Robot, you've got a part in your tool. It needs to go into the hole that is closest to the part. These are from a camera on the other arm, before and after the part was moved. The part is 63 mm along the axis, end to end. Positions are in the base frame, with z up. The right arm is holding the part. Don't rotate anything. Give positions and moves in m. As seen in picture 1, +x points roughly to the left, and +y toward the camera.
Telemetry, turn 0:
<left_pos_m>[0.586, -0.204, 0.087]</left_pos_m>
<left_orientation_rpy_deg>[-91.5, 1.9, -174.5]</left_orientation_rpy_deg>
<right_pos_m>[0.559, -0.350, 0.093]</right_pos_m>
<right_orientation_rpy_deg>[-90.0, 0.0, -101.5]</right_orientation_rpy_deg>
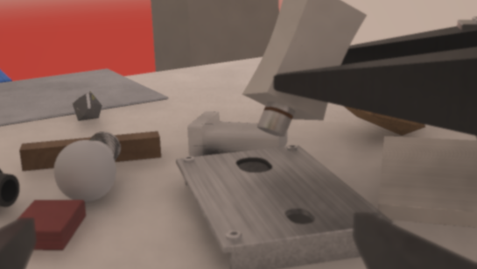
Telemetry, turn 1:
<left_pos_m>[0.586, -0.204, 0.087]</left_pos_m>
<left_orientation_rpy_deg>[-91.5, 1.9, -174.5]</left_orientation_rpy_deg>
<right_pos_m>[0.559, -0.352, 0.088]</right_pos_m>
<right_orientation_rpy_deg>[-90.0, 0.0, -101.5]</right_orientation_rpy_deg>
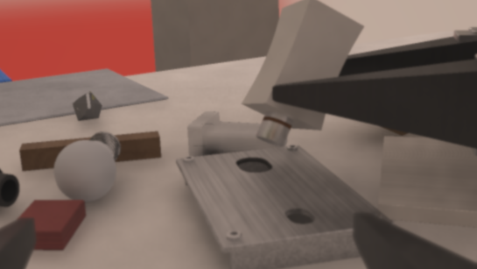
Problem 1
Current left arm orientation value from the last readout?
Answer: [-91.5, 1.9, -174.5]
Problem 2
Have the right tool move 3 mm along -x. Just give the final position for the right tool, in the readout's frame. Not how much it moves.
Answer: [0.556, -0.352, 0.088]
